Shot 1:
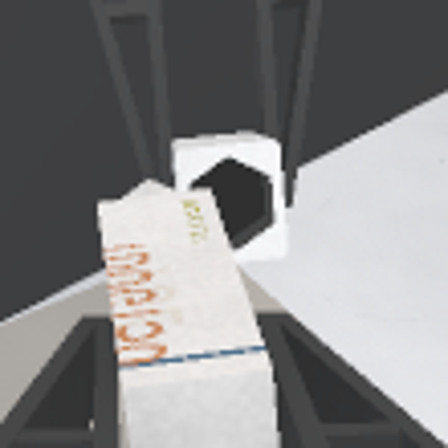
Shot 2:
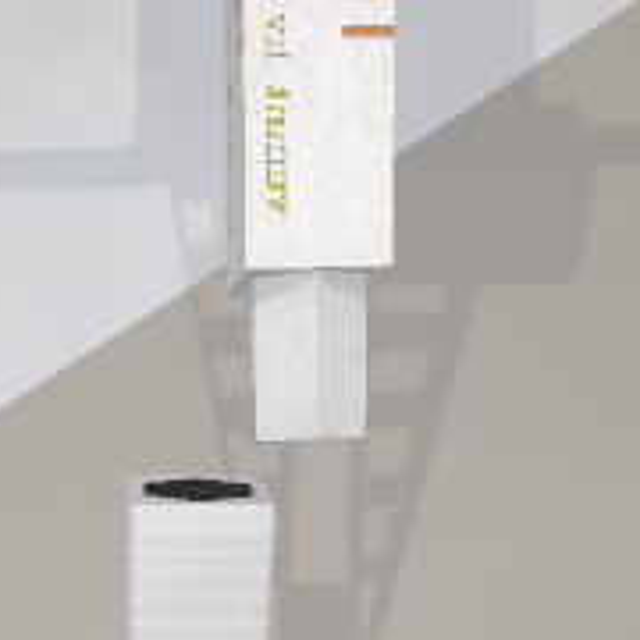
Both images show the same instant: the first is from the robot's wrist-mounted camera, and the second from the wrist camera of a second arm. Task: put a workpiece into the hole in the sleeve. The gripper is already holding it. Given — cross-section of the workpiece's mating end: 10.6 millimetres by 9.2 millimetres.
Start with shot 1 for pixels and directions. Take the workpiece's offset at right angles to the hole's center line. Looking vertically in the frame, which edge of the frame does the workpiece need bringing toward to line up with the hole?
The top edge

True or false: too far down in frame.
True

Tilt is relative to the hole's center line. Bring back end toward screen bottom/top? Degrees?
Toward screen top, 10°

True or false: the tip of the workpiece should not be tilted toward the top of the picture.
True

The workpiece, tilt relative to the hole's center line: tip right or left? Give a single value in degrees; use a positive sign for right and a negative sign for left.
-3

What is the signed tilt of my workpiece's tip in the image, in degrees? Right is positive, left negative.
-3°

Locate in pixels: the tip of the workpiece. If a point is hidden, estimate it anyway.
[153, 224]

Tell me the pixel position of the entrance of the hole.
[232, 204]

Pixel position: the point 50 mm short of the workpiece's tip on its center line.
[193, 400]

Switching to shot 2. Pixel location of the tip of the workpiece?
[304, 441]

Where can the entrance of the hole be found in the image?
[198, 489]

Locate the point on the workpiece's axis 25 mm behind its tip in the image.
[304, 110]

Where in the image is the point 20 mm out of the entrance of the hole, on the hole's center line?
[205, 227]

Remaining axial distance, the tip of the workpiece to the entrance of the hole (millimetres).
3.9 mm

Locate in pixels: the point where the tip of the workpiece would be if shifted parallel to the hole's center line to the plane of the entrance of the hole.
[301, 487]

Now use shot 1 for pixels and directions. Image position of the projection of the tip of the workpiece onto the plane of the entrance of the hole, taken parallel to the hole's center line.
[153, 221]

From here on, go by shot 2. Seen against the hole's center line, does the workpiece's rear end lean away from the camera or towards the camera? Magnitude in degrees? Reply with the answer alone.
Away, 10 degrees
